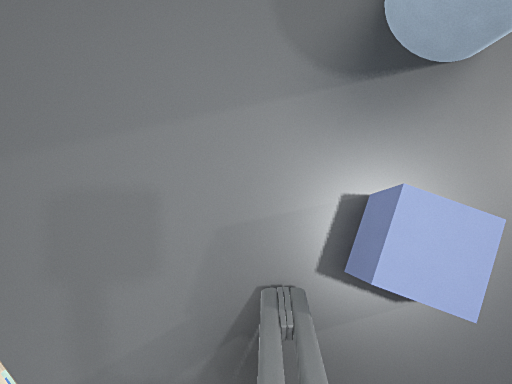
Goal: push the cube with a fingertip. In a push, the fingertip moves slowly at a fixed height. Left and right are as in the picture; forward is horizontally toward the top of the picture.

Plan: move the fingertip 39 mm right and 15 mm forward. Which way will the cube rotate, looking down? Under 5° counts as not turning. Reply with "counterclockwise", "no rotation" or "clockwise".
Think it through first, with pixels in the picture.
The push goes from [282, 293] to [373, 258].
In the picture, it goes mostly right.
The center of mass is at [415, 248]. Projected to the push's height, it's at [400, 247].
The push's line passes through the center of mass.
Pushing right, through the center of mass, slides it with almost no turn.
Answer: no rotation

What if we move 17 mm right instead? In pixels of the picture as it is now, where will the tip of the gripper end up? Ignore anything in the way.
[321, 293]

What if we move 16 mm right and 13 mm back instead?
[321, 326]
